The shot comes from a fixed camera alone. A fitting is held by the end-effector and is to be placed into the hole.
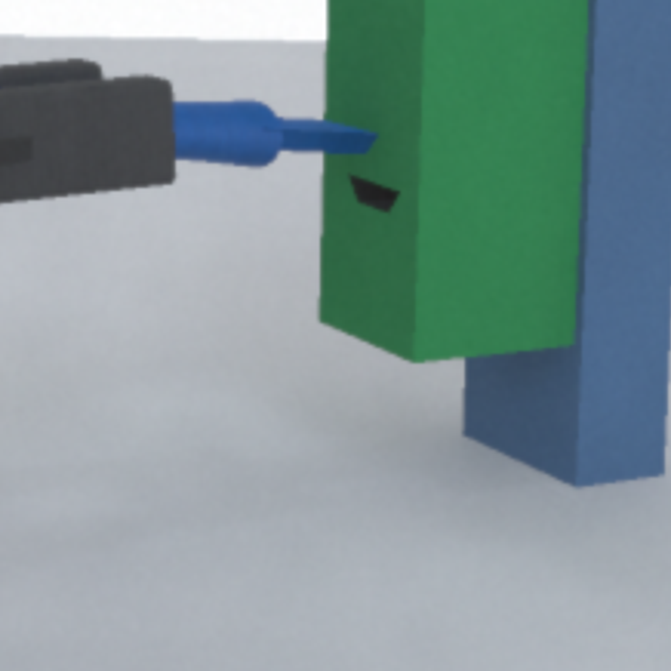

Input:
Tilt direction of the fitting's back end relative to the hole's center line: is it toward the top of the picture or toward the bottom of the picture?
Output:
Up
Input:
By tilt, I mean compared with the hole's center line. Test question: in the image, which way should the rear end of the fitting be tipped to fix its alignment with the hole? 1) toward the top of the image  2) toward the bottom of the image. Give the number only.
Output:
2
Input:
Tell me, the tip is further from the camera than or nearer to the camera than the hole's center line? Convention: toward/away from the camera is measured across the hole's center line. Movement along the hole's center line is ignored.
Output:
Further
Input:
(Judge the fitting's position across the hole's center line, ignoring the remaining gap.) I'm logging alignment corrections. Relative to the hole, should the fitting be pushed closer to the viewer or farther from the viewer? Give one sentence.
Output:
It should be pushed closer to the viewer.
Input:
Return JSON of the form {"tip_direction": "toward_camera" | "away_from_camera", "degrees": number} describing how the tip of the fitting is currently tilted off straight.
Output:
{"tip_direction": "away_from_camera", "degrees": 5}
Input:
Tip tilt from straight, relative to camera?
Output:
5° away from the camera.
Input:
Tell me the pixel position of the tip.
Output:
(351, 138)
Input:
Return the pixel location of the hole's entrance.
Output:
(373, 195)
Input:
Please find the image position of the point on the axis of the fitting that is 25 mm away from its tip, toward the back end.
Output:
(206, 131)
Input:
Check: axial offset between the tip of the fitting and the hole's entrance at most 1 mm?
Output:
Yes
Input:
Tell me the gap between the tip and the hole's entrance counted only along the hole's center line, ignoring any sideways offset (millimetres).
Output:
1 mm
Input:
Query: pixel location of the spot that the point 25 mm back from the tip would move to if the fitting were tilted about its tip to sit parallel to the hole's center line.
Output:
(199, 149)
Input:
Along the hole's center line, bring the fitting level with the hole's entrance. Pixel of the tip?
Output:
(355, 138)
